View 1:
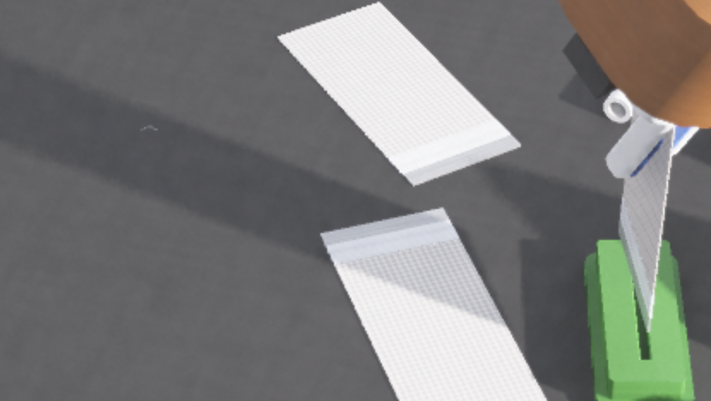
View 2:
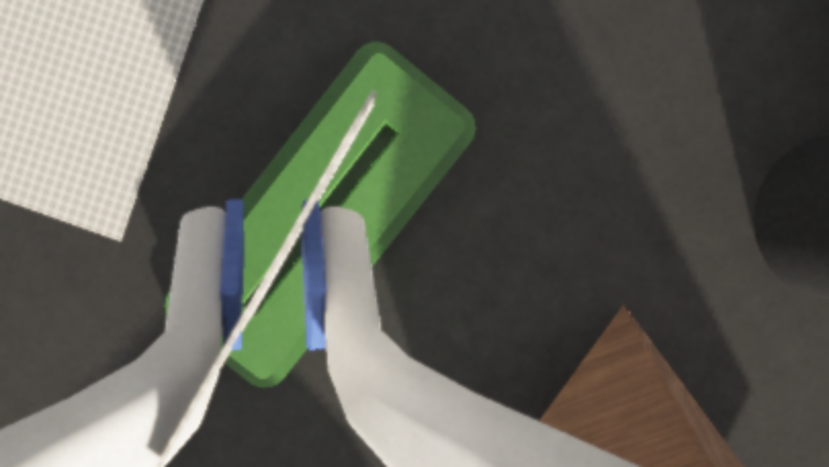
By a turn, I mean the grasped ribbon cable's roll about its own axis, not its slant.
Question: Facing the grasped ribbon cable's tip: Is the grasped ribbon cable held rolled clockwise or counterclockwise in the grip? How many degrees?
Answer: 30° counterclockwise
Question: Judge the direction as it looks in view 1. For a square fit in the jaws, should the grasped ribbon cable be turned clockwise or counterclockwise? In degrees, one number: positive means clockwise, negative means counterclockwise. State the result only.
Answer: -30
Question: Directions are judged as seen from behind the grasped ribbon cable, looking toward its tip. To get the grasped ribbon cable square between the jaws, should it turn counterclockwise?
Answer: yes
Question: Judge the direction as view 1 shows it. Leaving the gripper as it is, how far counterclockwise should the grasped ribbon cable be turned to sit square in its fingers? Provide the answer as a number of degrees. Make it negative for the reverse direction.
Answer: 30
